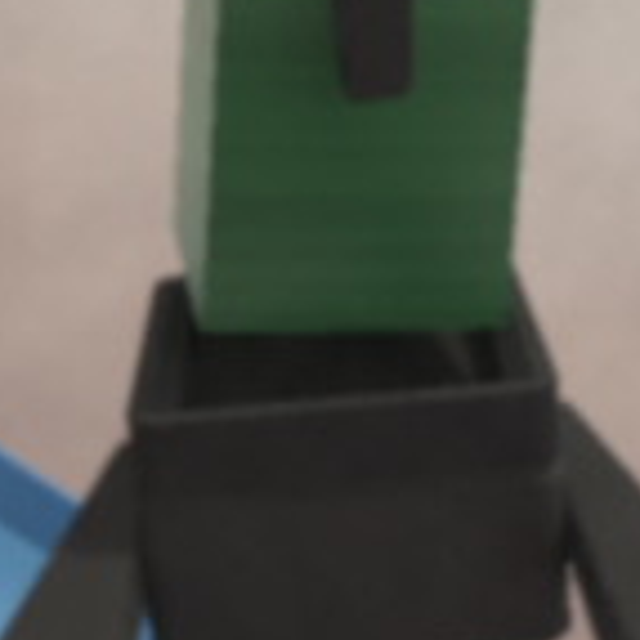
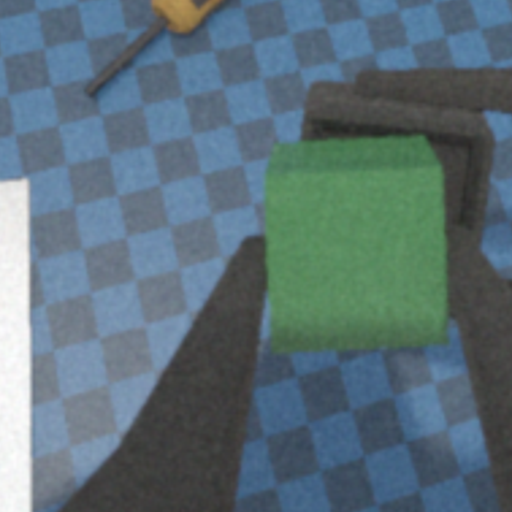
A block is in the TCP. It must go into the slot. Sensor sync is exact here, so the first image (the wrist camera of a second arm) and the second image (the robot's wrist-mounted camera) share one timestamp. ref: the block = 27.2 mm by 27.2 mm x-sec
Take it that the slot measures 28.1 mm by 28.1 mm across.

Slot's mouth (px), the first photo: (337, 325)
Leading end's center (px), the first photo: (329, 275)
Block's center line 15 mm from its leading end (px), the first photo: (338, 122)
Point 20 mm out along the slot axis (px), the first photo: (319, 113)
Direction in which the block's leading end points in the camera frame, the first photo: [-0.06, 0.98, 0.19]
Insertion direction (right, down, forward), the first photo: [0.08, 0.98, 0.19]
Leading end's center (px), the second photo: (352, 213)
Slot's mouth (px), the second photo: (389, 210)
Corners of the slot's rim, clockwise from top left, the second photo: (321, 129), (474, 146), (454, 290), (305, 274)
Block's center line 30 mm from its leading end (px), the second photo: (356, 258)
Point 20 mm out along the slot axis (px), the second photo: (393, 254)
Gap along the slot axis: 2.4 mm
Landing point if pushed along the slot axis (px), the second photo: (352, 208)
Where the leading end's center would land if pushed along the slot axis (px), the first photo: (331, 299)
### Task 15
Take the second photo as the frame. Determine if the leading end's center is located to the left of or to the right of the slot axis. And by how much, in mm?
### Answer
Left, 6.8 mm
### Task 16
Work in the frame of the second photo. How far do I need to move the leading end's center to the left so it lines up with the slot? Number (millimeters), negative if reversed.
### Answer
-6.8
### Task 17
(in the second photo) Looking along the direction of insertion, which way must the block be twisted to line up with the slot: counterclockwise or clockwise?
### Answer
clockwise
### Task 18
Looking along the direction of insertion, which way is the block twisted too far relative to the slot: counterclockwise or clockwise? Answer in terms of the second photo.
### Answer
counterclockwise
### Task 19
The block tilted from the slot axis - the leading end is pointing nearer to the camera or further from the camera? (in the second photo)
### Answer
Further
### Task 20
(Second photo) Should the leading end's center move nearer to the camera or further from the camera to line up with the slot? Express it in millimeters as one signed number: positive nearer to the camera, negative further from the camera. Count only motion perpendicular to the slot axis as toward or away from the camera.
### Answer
-0.7
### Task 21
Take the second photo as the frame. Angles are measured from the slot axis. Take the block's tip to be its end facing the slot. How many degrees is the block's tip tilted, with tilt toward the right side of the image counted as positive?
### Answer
-2°
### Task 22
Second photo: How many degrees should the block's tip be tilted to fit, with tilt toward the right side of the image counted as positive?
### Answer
2°
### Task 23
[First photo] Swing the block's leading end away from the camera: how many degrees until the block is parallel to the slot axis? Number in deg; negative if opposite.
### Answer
0
